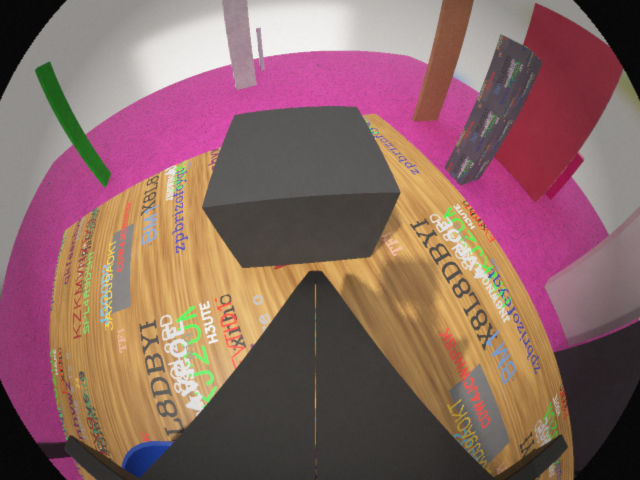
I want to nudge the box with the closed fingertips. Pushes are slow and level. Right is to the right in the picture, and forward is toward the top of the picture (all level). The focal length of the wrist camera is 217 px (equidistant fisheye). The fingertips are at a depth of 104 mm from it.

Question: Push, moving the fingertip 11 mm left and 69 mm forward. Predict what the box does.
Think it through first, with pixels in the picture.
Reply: The push goes from [315, 275] to [300, 175].
In the picture, it goes mostly up.
The center of mass is at [299, 180]. Projected to the push's height, it's at [298, 158].
The push's line passes through the center of mass.
Pushing up, through the center of mass, slides it with almost no turn.
Answer: It slides along with almost no turn.

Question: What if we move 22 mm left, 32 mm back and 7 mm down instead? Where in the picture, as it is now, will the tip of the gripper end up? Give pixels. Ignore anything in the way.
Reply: [268, 342]

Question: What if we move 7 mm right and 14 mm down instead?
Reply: [329, 284]
